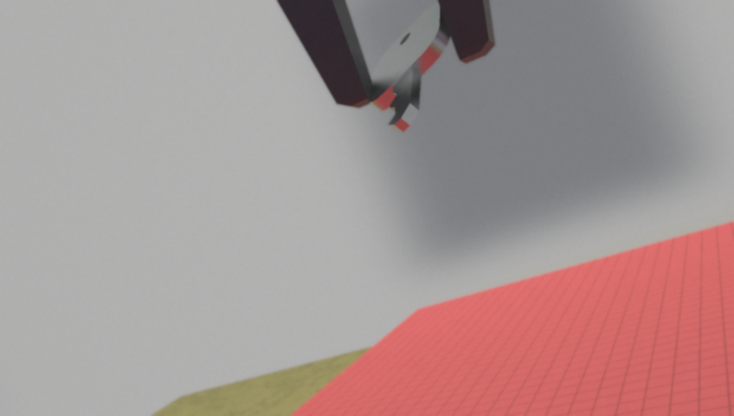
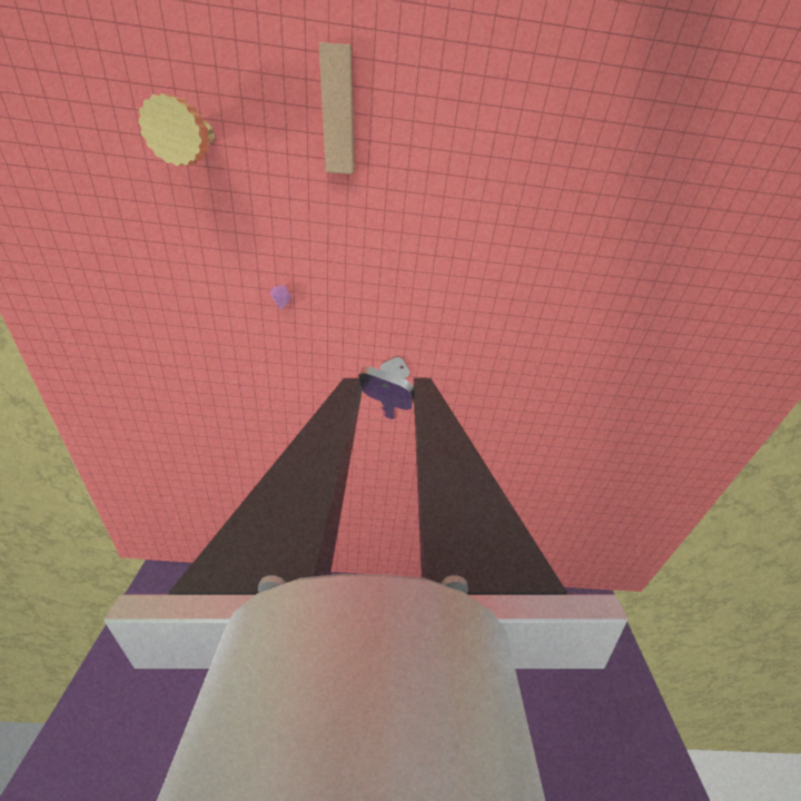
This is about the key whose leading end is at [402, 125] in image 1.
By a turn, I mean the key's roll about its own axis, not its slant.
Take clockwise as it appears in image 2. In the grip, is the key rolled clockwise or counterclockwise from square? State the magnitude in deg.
Clockwise, 22°
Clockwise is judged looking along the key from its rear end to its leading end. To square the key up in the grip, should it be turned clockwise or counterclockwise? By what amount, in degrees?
Counterclockwise, 22°
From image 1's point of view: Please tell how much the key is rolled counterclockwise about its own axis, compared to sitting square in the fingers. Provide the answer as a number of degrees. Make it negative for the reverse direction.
22
